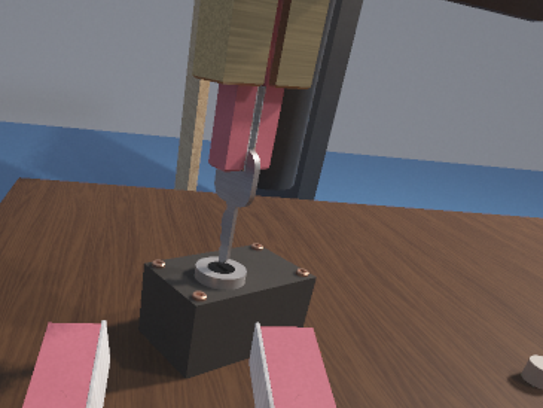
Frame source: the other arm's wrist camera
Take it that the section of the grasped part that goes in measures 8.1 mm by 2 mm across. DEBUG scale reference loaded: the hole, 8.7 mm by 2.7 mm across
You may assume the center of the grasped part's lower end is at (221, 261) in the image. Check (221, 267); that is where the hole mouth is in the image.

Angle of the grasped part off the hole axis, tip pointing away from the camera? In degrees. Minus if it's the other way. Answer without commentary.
0
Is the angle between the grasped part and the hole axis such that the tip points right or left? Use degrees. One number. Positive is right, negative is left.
0
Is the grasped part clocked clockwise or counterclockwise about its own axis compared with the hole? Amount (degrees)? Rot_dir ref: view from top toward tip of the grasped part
Can't tell exactly from this view: somewhere between 21° clockwise and 21° counterclockwise. I'd look again from closer, or from another side.
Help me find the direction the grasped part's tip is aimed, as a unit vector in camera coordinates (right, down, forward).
[-0.10, 0.88, 0.46]
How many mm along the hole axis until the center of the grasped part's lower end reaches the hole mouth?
3.4 mm
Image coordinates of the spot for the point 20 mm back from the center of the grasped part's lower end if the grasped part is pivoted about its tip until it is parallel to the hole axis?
(228, 223)
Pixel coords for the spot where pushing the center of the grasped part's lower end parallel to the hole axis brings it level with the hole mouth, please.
(220, 267)
